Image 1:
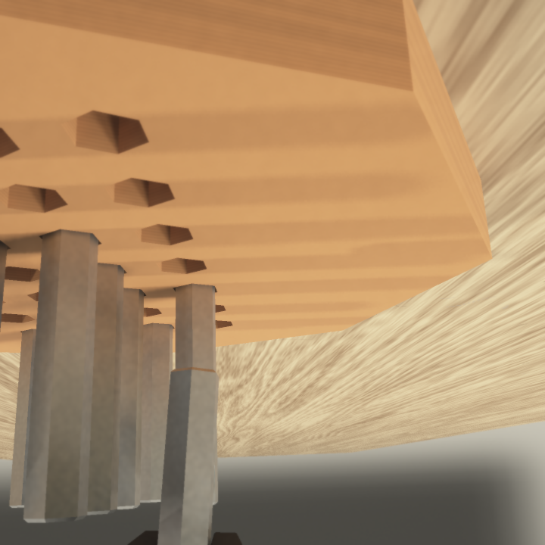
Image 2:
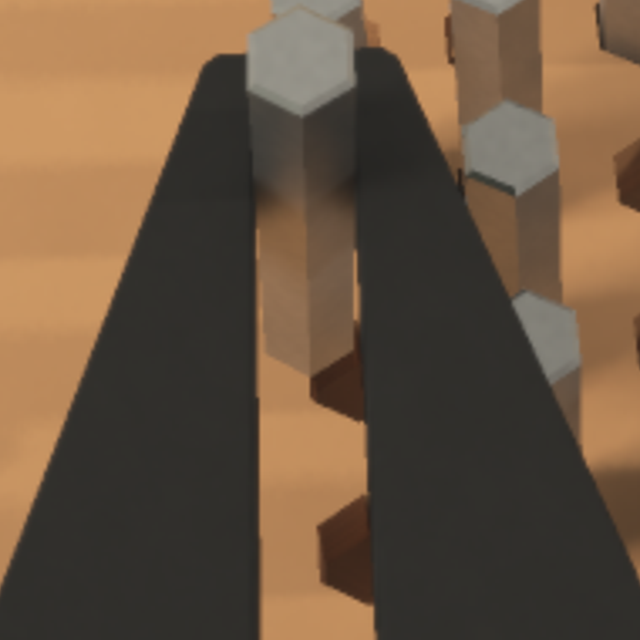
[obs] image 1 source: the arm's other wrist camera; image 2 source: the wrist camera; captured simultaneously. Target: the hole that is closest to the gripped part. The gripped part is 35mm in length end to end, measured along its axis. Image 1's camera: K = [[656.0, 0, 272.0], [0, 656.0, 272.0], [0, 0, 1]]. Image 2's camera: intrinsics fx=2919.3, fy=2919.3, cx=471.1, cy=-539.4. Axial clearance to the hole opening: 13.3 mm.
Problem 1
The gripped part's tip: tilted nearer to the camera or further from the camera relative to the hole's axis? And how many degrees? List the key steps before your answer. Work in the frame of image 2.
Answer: Tip at (308,328)
30 mm back along its center line: (301,99)
If it were straight, that would be at (262,74)
The difference has a component of 30.5 px nearer to the camera
At about 18.68 px/mm, that's 30.5 / 18.68 = 1.6 mm
Its tail end leans asin(1.6 / 30) = 3° that way, so its tip points further from the camera
Answer: 3 deg further
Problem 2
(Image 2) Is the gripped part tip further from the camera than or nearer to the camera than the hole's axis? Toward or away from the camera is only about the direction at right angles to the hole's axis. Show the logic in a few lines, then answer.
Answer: Image 2: tip at (308,328), hole at (356,370)
Image 1: tip at (195,371), hole at (181,266)
Let g be the gap along the axis, d the offset away from image 2's camera, and s the offset to the right in image 2
s ≈ -2.3 mm
In image 2 it looks 2.6 mm out along the axis: 0.39 g + 0.92 d + 0.01 s = 2.6
In image 1 it looks 11.7 mm out along the axis: 0.95 g + 0.29 d + 0.08 s = 11.7
Solving: g = 13.4 mm, d = -2.8 mm
Answer: Nearer
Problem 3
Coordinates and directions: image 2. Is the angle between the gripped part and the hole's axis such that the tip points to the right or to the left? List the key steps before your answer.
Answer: Tip at (308,328)
30 mm back along its center line: (301,99)
If it were straight, that would be at (262,74)
The difference has a component of 34.5 px to the right
At about 20.87 px/mm, that's 34.5 / 20.87 = 1.7 mm
Its tail end leans asin(1.7 / 30) = 3° that way, so its tip points to the left
Answer: Left
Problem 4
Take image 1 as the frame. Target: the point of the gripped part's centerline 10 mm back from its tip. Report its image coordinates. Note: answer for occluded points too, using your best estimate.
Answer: (189,465)
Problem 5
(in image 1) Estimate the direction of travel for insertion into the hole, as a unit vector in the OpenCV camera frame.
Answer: [-0.04, -0.95, 0.29]
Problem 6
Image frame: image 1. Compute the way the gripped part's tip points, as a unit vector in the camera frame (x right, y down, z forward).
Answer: [0.02, -0.94, 0.34]
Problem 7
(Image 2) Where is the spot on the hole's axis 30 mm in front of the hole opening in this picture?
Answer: (321,142)
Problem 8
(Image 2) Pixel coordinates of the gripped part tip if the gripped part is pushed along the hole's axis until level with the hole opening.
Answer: (325,420)
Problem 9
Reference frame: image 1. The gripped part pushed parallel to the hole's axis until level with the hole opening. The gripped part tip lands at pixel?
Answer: (194,257)
